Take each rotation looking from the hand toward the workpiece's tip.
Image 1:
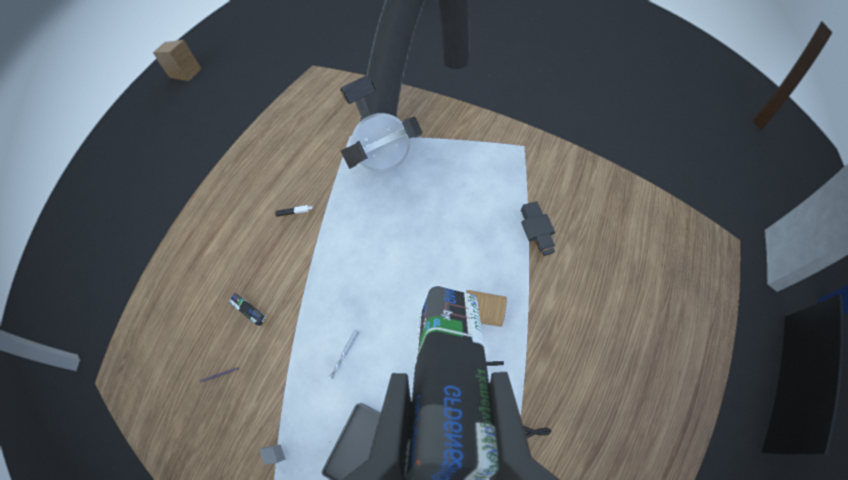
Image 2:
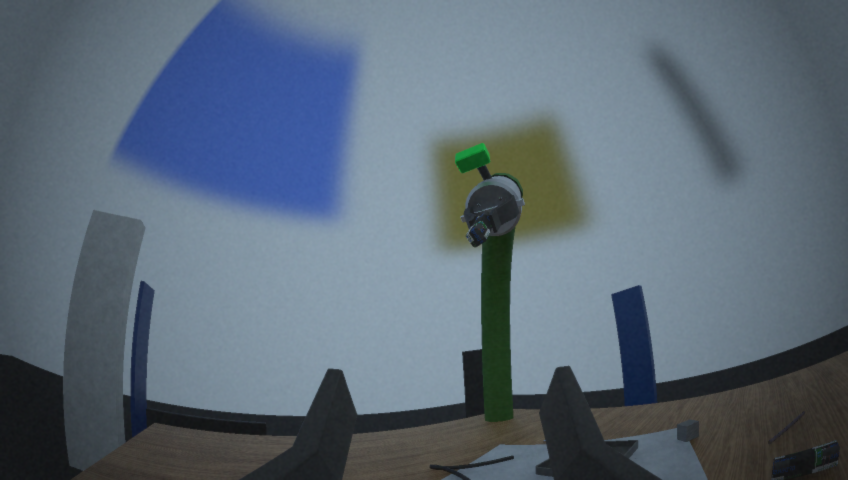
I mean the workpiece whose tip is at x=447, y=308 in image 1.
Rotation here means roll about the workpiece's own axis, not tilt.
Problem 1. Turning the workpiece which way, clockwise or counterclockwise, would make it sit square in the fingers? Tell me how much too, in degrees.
counterclockwise, 18.0°
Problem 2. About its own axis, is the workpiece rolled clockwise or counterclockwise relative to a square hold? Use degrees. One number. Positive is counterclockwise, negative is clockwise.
-18.0
